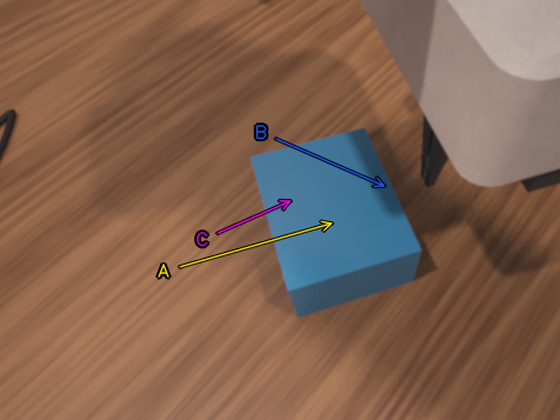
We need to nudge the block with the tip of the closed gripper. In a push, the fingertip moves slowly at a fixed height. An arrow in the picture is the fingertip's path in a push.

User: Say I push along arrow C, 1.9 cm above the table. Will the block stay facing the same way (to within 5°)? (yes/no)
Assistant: no
